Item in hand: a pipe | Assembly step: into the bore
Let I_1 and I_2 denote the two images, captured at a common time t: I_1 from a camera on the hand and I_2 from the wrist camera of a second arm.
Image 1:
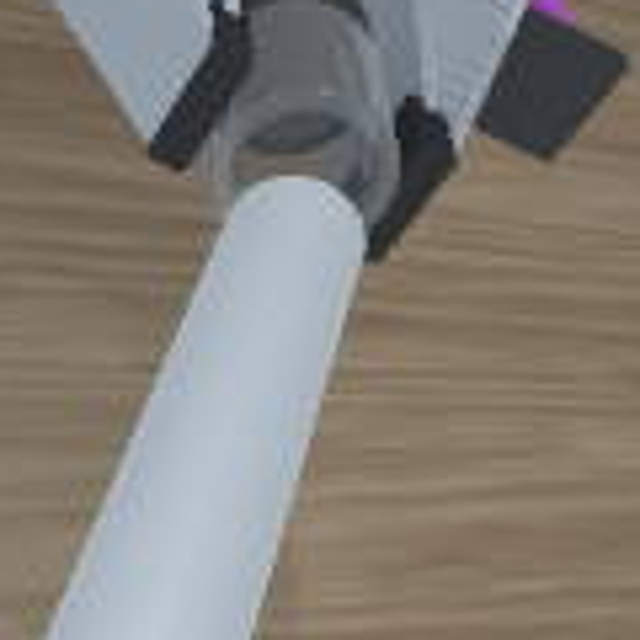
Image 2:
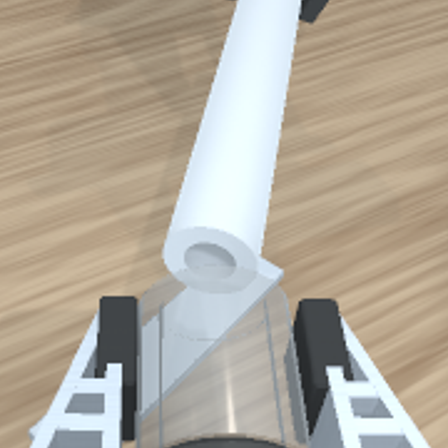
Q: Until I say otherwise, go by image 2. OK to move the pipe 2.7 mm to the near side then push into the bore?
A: Not yet. Swing the pipe's tail end 13 deg left and 6 deg to the near side, pivoting on its tip. Then make that move, and slide it straight in.
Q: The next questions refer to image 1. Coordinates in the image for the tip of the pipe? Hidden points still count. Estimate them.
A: (294, 238)
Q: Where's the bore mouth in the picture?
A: (301, 177)
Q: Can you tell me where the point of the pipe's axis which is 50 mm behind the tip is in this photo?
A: (214, 457)
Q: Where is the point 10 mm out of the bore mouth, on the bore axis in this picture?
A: (306, 215)
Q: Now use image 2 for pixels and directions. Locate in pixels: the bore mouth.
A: (212, 309)
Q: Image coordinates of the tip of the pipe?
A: (209, 261)
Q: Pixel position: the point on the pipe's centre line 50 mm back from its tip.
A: (245, 108)
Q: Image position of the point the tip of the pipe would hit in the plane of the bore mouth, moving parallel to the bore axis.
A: (213, 317)
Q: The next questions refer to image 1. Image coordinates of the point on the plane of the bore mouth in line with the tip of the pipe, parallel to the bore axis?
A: (288, 191)
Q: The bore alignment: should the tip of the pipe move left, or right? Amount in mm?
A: right, 2.0 mm
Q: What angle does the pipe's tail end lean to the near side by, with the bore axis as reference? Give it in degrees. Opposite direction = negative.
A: +5
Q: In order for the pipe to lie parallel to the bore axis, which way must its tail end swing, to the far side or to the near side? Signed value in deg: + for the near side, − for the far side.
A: -5
